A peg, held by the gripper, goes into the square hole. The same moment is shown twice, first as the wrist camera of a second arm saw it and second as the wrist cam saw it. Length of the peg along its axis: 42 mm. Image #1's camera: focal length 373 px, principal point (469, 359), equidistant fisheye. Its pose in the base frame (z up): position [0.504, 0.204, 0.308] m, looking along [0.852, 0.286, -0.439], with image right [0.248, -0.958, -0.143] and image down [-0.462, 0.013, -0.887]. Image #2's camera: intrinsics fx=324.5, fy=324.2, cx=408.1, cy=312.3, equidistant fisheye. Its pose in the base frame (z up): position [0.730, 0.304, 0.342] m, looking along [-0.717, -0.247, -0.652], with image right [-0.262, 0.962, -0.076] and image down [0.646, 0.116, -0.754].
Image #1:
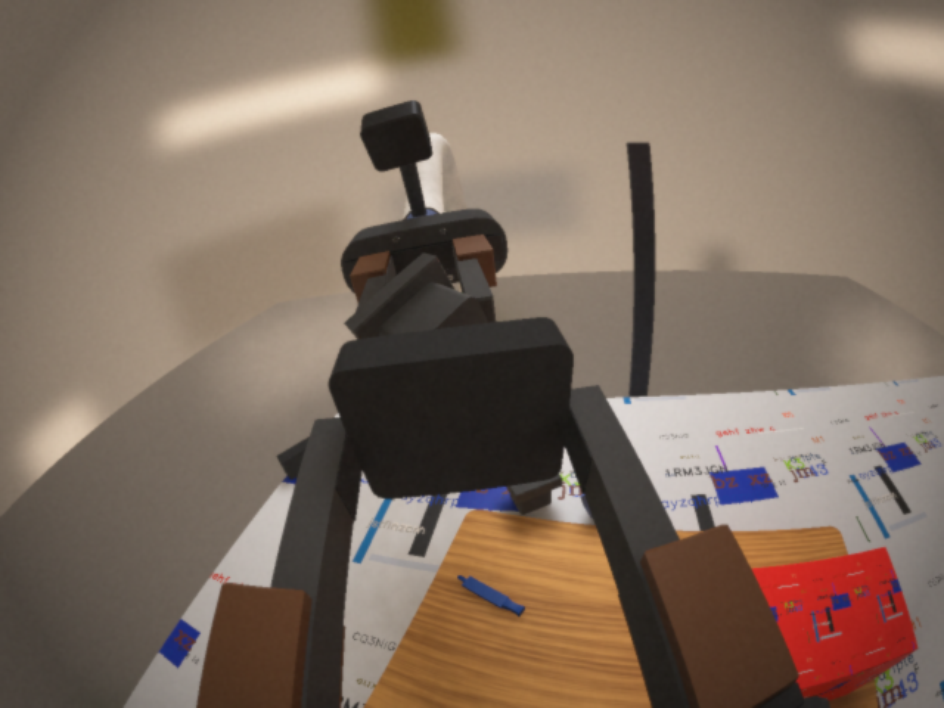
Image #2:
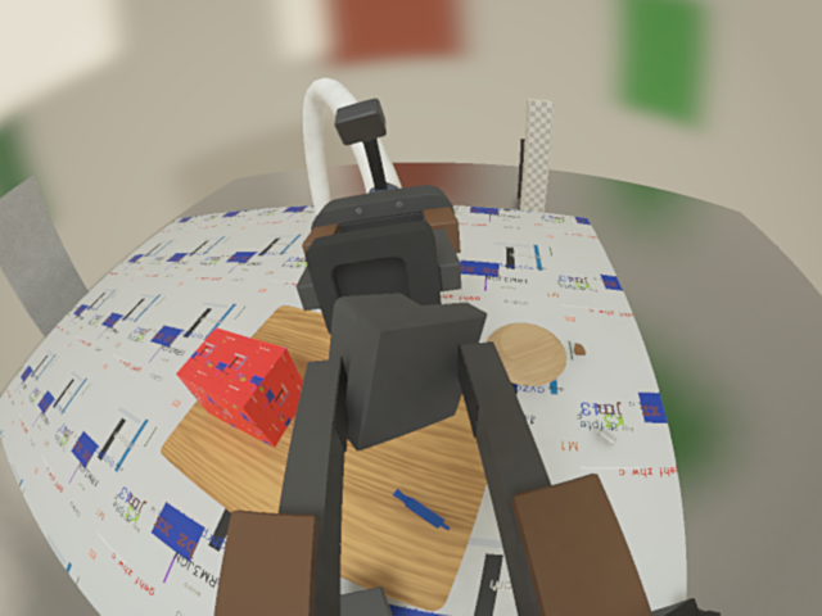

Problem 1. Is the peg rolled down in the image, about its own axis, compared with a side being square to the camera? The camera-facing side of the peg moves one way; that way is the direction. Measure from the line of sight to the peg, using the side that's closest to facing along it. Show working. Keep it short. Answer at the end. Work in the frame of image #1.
Across its leading end, its midline runs from (430, 382) to (489, 323)
Square to the camera, that would run from (439, 389) to (482, 314)
So it's rolled about 21° up in the image
=> No

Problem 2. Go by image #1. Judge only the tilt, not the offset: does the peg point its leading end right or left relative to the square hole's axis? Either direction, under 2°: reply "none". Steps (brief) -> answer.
Leading end at (460, 352)
30 mm back along its center line: (422, 330)
If it were straight, that would be at (456, 319)
The difference has a component of 34.8 px left
At about 2.08 px/mm, that's 34.8 / 2.08 = 16.7 mm
Its rear end leans asin(16.7 / 30) = 34° that way, so its leading end points right
=> Right

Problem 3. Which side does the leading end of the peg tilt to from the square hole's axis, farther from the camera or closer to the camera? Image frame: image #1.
Closer

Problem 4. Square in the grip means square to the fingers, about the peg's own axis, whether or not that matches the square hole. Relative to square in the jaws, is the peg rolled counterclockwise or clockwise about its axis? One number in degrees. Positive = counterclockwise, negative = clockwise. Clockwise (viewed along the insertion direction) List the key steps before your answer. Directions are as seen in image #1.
Across its leading end, its midline runs from (430, 382) to (489, 323)
Square in the fingers, that would run from (425, 371) to (492, 334)
So it's rolled about 20° clockwise
=> -20

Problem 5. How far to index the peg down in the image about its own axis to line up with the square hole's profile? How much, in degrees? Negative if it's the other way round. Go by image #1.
-22

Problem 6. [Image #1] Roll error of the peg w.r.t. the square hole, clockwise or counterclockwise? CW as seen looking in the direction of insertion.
Clockwise

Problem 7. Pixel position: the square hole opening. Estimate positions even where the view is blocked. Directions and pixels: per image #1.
(464, 409)

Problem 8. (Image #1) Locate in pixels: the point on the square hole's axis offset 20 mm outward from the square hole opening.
(460, 375)

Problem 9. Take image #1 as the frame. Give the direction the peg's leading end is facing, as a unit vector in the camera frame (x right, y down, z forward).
[0.62, 0.36, -0.69]

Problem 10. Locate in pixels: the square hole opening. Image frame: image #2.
(373, 294)

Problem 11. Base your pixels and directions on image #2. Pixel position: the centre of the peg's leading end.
(366, 332)

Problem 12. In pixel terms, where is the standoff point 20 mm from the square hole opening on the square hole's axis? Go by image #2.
(371, 314)

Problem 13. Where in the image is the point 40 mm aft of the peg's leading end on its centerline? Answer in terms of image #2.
(422, 380)

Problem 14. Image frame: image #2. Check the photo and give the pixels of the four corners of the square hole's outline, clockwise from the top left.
(330, 267), (403, 256), (413, 319), (346, 327)

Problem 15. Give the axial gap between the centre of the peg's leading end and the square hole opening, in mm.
35.2 mm

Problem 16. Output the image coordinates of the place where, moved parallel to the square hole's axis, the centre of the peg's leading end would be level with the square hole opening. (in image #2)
(370, 293)

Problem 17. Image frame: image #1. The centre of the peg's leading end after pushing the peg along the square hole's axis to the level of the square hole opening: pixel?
(467, 407)
